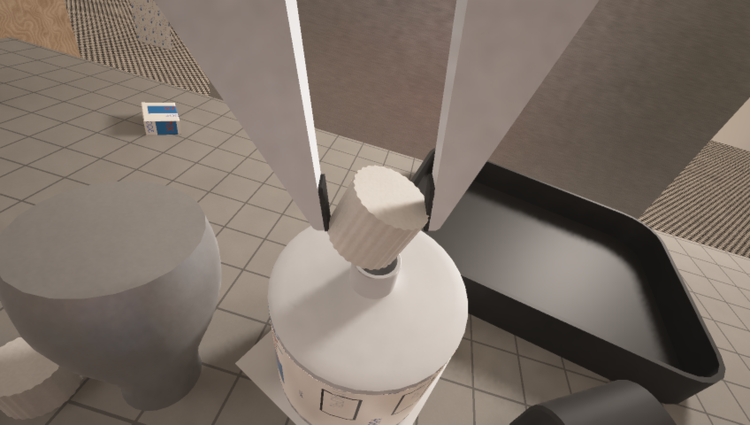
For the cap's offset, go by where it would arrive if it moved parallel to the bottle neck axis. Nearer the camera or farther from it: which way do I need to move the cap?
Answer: Farther from it.
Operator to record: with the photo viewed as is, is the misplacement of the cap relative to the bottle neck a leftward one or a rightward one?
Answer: Leftward
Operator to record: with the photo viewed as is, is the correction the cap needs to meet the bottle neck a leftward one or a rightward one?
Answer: Rightward
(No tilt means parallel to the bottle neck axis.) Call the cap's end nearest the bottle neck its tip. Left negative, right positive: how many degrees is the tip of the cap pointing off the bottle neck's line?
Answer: -18°
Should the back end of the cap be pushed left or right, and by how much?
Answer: Left, 18°
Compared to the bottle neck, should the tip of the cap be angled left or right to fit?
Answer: Right.
